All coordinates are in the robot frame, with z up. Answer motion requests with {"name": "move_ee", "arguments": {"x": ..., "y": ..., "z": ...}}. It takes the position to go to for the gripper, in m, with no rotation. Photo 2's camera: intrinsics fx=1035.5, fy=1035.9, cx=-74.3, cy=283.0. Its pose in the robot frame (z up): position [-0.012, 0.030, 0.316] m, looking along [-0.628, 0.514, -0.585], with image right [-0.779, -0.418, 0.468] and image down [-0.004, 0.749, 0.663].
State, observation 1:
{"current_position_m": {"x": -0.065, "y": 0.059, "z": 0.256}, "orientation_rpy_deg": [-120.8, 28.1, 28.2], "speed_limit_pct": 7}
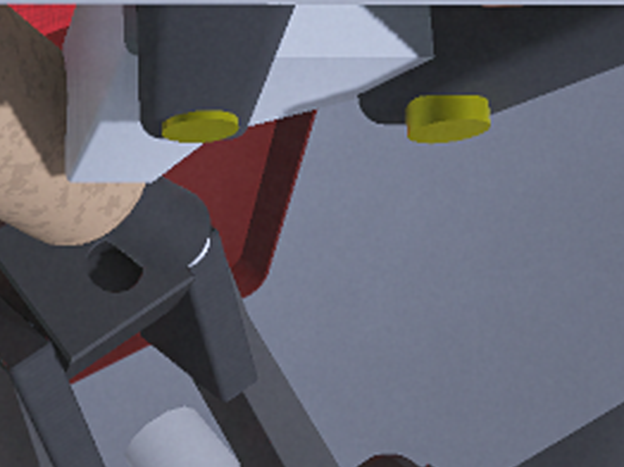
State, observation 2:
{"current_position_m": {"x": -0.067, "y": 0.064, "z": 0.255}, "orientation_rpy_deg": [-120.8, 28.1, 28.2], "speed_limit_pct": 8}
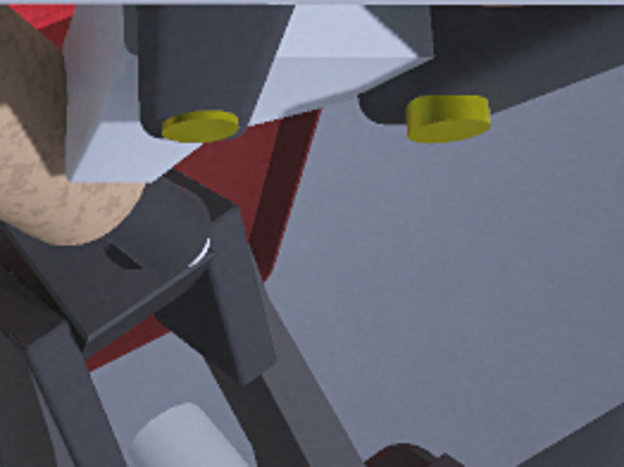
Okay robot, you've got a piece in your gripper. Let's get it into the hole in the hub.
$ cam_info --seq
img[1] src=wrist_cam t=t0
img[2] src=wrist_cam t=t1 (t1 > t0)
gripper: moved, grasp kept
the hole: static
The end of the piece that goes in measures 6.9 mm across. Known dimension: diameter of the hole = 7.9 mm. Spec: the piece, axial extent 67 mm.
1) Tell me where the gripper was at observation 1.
{"x": -0.065, "y": 0.059, "z": 0.256}
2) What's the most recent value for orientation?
[-120.8, 28.1, 28.2]
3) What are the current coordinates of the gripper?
{"x": -0.067, "y": 0.064, "z": 0.255}
